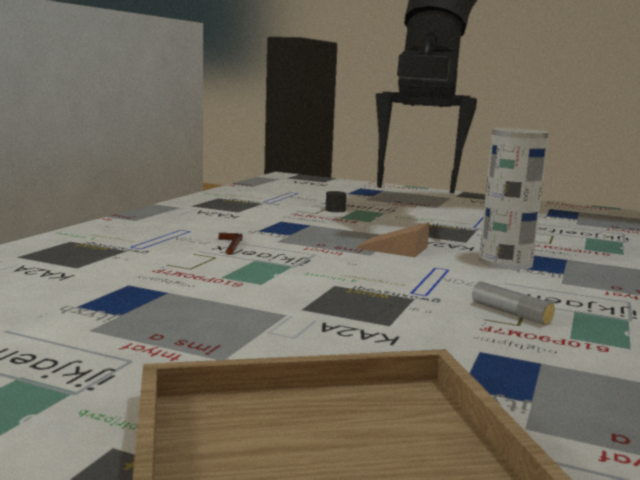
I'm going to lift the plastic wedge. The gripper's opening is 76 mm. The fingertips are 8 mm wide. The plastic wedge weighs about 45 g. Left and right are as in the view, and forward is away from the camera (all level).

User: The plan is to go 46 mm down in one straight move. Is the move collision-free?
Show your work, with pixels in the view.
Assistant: Path of the gripper's tip: (415, 189) to (412, 229)
Height above the table: 58 mm to 12 mm
Nothing is in the way.
Answer: Yes
